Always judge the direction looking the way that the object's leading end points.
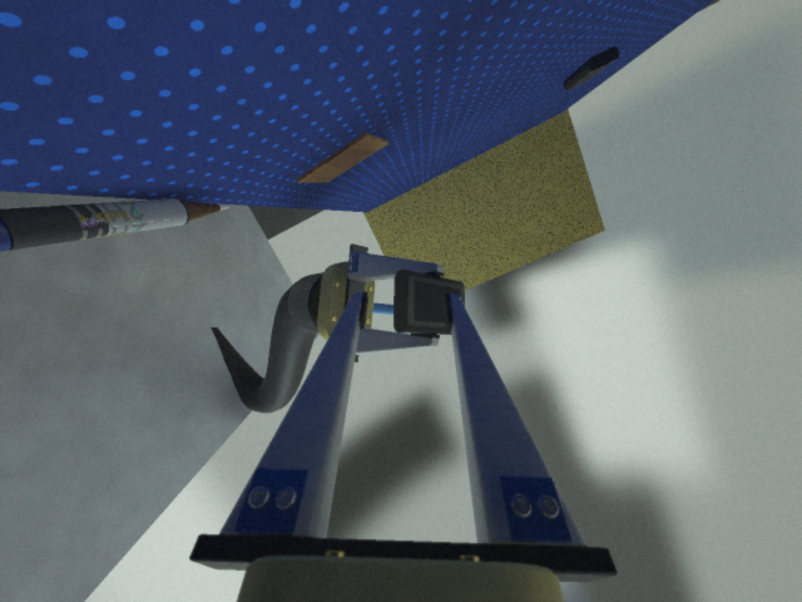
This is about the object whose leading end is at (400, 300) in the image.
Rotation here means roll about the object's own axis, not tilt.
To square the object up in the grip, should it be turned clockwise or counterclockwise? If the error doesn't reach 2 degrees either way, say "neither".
counterclockwise
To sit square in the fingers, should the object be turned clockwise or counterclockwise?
counterclockwise
